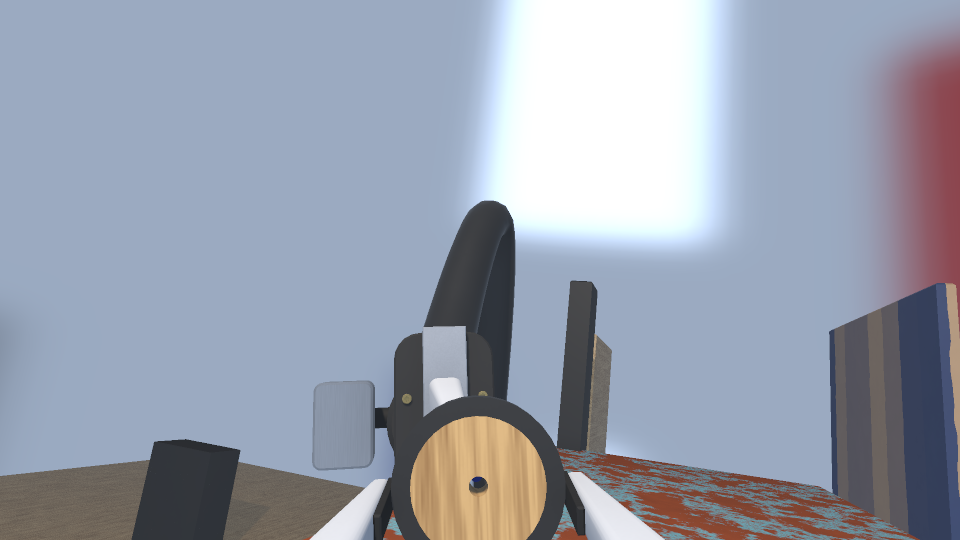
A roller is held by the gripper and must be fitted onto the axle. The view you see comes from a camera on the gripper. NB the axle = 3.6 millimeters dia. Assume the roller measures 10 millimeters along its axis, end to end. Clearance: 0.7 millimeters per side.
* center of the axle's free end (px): (476, 475)
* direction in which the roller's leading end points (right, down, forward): [-0.01, 0.18, 0.98]
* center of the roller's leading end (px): (478, 478)
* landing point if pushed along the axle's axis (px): (476, 476)
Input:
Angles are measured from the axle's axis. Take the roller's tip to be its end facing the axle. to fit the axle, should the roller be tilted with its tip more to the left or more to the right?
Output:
left
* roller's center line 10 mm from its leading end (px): (478, 486)
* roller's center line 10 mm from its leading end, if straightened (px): (482, 486)
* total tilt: 7°
